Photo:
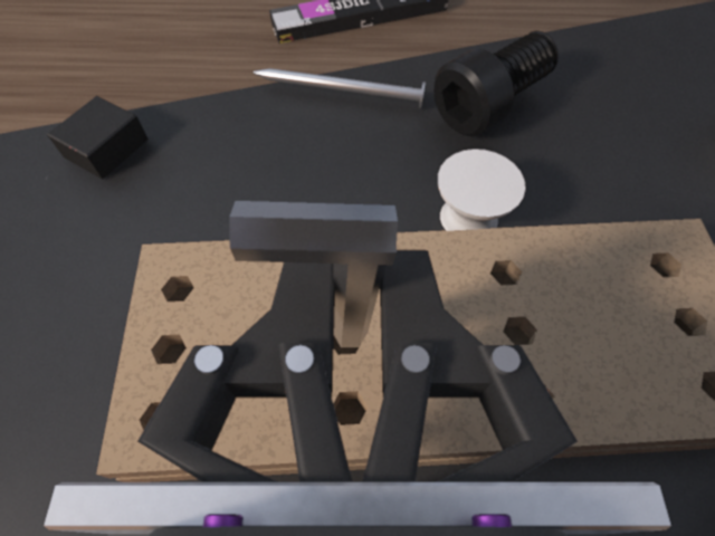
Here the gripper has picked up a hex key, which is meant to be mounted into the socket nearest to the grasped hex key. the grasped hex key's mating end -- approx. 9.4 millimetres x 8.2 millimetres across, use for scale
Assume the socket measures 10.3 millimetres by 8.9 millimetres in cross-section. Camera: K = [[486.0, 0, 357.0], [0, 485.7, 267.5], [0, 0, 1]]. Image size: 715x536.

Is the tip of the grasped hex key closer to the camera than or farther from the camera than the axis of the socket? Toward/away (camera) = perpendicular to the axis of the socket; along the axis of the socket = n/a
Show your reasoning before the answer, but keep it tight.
Bottom at [350, 332], socket at [346, 339]
Gap along the axis ≈ 11.4 mm
Pushed straight in, it lands at [350, 348]
Its miss has a component of 8.6 px closer to the camera
Scale that way ≈ 3.26 px/mm
Offset = 8.6 / 3.26 = 2.6 mm
=> Closer

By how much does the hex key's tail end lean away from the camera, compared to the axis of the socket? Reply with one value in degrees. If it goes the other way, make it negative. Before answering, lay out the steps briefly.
If it were straight, the hex key would be seen about 23° from end-on
It's seen about 16° from end-on
Its tail end leans 23 - 16 = 7° closer to the camera, so its bottom points farther from the camera
=> -7

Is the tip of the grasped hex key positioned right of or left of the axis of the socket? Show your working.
Bottom at [350, 332], socket at [346, 339]
Gap along the axis ≈ 11.4 mm
Pushed straight in, it lands at [350, 348]
Its miss has a component of 4.1 px right
Scale that way ≈ 3.47 px/mm
Offset = 4.1 / 3.47 = 1.2 mm
=> Right

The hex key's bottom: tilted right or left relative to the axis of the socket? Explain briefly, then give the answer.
Bottom at [350, 332]
50 mm back along its center line: [361, 254]
If it were straight, that would be at [346, 223]
The difference has a component of 13.1 px right
At about 5.7 px/mm, that's 13.1 / 5.7 = 2.3 mm
Its tail end leans asin(2.3 / 50) = 3° that way, so its bottom points left
=> Left
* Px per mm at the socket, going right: 3.5
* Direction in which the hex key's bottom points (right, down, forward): [-0.05, 0.39, 0.92]
